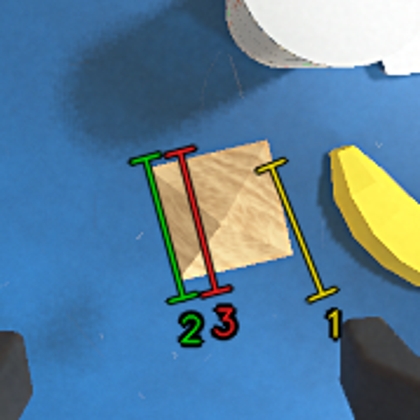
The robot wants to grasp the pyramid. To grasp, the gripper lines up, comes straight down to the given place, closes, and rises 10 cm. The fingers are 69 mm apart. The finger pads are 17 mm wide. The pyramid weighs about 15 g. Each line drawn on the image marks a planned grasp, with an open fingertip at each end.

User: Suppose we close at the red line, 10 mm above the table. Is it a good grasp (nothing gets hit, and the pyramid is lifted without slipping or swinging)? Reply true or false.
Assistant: false
